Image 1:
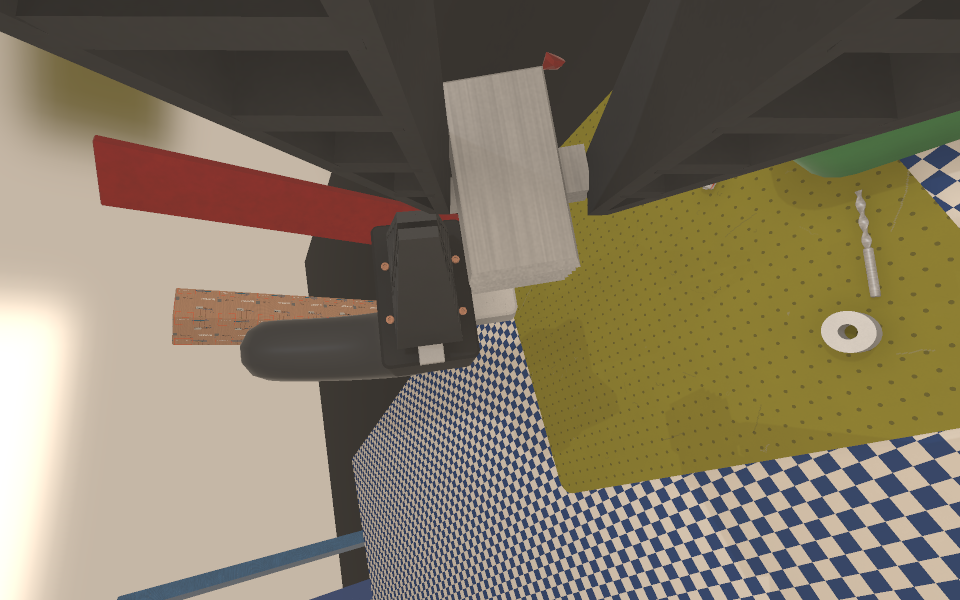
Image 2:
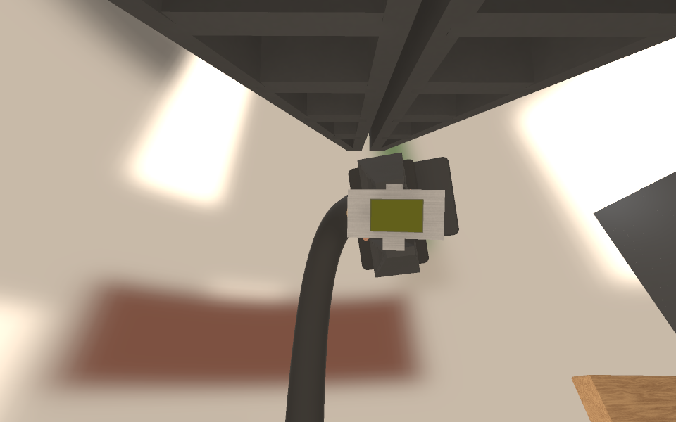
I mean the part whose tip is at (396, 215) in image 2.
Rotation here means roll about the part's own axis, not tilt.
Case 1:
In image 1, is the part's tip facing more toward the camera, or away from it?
Away

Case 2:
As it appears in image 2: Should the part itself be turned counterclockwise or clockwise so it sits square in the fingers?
Counterclockwise
